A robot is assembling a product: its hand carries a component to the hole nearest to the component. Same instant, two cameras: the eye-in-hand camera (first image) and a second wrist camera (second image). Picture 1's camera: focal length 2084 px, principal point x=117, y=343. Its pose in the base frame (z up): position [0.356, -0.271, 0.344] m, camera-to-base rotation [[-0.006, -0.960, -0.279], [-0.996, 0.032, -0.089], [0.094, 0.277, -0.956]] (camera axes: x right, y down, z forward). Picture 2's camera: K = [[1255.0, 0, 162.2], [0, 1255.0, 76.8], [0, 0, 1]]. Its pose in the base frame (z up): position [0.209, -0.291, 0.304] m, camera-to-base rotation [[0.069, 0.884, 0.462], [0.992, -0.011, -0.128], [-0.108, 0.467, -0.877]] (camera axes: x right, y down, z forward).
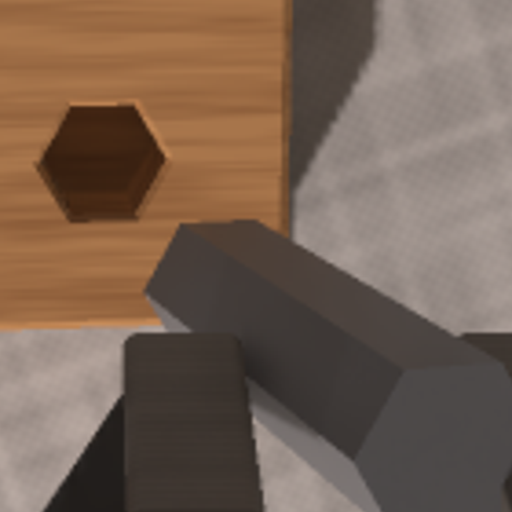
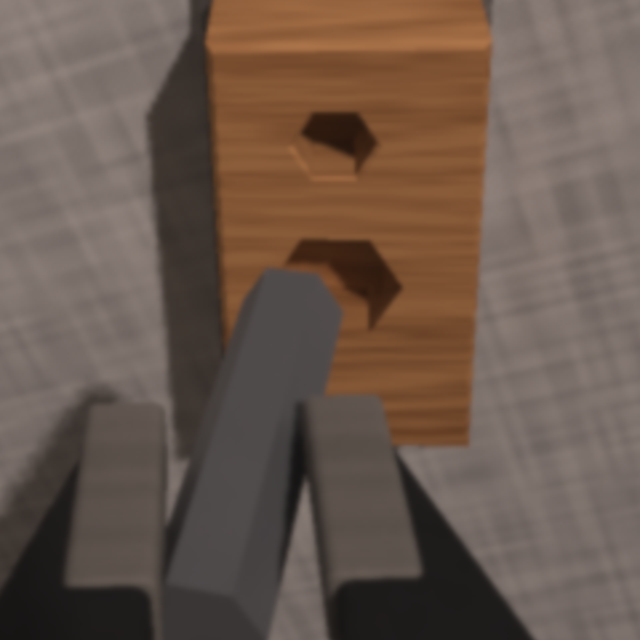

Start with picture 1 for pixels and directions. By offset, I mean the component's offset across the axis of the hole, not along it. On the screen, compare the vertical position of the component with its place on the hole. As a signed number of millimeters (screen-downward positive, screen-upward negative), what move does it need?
-2.4 mm

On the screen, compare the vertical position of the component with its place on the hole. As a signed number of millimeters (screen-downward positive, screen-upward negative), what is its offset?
+2.4 mm

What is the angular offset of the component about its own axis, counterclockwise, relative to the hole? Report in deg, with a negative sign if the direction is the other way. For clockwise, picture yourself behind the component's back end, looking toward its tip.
-0.4

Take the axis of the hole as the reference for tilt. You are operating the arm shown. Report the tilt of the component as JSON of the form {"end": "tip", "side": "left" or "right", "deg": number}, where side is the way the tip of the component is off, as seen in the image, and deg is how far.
{"end": "tip", "side": "left", "deg": 9.4}

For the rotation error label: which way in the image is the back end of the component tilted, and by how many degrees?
Right, 9.4°

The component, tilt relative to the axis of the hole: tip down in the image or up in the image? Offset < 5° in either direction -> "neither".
neither

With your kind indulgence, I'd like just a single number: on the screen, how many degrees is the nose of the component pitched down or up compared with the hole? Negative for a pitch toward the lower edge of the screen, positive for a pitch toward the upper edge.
-1.7°
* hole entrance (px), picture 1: x=103, y=161
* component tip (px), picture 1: x=217, y=286
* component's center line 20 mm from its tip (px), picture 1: x=296, y=343
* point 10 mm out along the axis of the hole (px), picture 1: x=112, y=180
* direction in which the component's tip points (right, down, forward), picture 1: [-0.26, -0.24, 0.94]
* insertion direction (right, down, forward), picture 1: [-0.09, -0.28, 0.96]
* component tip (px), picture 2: x=292, y=305
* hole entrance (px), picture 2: x=334, y=147
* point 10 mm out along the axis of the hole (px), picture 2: x=335, y=181
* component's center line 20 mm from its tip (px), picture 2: x=261, y=415
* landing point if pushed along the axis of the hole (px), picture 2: x=297, y=134
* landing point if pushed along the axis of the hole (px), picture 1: x=159, y=182

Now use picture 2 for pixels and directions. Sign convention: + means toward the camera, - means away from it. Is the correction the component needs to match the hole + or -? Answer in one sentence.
The correction is -.
